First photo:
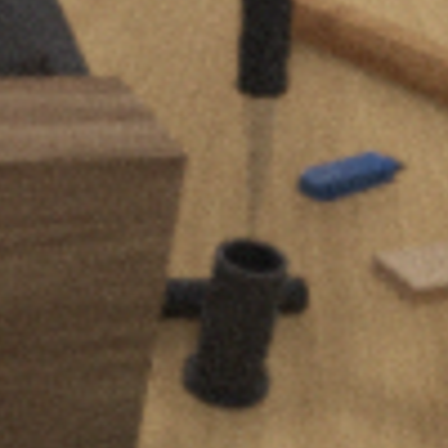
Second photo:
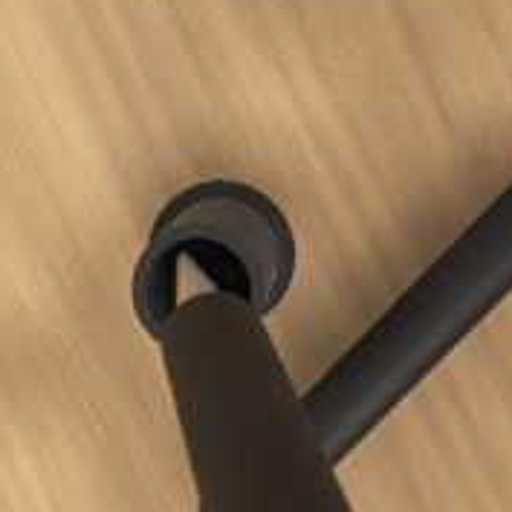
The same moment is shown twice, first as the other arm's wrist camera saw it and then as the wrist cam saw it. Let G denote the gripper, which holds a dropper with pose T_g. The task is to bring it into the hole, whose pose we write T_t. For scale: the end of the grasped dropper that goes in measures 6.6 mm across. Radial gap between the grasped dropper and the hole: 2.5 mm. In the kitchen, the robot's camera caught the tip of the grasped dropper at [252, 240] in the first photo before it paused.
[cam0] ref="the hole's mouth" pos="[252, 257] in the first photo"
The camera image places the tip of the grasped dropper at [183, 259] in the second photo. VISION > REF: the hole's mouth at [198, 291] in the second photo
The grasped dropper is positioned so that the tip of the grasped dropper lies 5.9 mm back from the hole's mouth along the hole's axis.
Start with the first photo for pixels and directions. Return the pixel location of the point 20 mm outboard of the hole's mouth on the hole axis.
[273, 162]
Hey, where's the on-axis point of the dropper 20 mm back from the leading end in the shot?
[259, 133]
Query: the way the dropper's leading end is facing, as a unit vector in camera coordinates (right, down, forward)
[-0.04, 0.96, 0.28]
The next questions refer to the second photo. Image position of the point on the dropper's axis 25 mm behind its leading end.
[210, 332]
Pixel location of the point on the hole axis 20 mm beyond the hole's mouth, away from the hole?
[177, 324]
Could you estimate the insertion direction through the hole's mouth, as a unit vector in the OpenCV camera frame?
[0.03, -0.26, 0.96]
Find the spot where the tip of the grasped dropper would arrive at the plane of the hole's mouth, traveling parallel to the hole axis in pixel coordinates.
[189, 252]
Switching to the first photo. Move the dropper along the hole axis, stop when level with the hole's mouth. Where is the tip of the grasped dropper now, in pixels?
[247, 267]
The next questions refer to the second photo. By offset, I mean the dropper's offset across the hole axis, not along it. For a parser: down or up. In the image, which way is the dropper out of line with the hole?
up
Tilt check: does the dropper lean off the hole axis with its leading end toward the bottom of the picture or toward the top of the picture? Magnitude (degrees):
Up, 7.2°
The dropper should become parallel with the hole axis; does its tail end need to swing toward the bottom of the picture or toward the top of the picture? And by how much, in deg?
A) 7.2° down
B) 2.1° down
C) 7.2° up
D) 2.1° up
C
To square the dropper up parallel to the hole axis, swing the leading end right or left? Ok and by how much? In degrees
Right, 11.5°
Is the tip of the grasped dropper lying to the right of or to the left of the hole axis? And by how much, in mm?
Left, 0.9 mm
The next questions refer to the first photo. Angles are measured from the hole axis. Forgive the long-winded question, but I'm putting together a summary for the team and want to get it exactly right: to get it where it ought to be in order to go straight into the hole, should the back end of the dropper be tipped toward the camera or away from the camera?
Toward
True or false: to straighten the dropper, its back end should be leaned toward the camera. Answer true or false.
true
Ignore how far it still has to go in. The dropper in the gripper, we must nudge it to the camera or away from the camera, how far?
Away from the camera, 4.2 mm.
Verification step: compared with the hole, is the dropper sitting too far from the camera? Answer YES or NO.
NO
